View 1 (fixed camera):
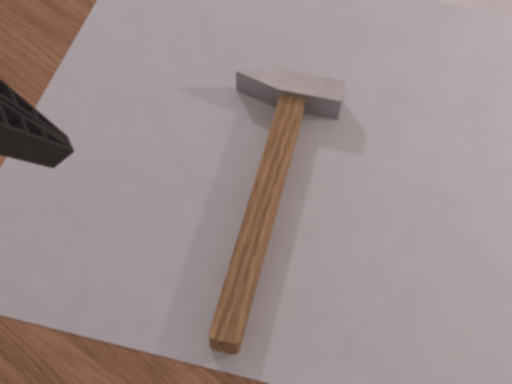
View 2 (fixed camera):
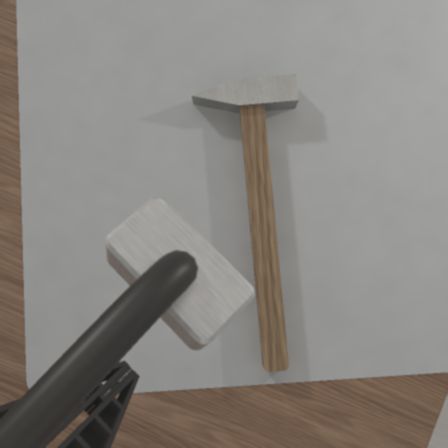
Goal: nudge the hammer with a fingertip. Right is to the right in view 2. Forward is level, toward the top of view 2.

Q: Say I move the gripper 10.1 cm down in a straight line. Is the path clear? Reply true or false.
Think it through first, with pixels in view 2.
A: Path of the gripper's tip: [125, 375] to [149, 352]
Height above the table: 15.1 cm to 5.0 cm
Nothing is in the way.
Answer: true
